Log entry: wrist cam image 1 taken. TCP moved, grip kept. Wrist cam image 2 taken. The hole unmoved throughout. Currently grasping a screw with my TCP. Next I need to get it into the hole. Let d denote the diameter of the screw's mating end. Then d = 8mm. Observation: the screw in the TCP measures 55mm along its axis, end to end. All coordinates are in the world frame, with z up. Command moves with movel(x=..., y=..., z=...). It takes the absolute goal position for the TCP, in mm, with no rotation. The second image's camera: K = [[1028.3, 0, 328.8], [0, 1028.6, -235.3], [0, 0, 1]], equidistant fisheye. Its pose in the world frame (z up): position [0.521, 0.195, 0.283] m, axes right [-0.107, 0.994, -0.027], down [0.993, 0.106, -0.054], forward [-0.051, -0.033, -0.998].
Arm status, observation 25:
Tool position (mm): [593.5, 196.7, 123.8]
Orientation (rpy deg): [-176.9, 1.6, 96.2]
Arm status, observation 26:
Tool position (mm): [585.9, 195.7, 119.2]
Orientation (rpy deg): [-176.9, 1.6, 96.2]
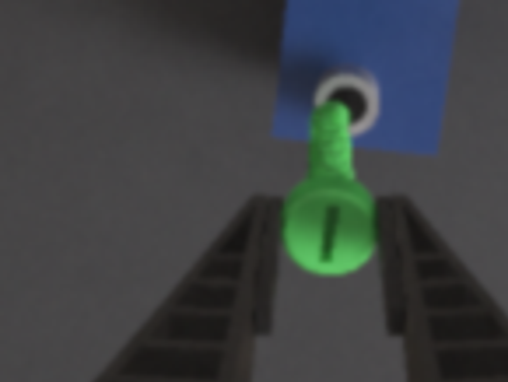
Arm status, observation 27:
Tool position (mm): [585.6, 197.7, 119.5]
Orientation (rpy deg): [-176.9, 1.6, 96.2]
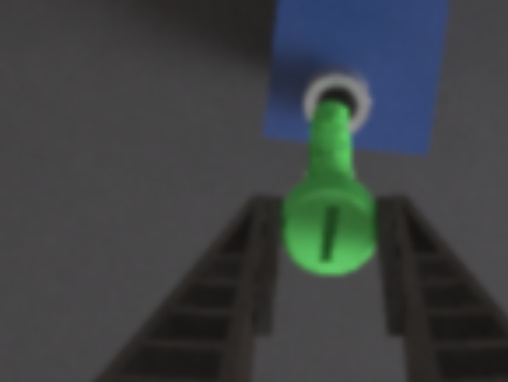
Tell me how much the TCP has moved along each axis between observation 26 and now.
[-0.3, 2.0, 0.3]
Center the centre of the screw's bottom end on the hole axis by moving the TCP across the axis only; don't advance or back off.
movel(x=585.2, y=199.0, z=119.5)
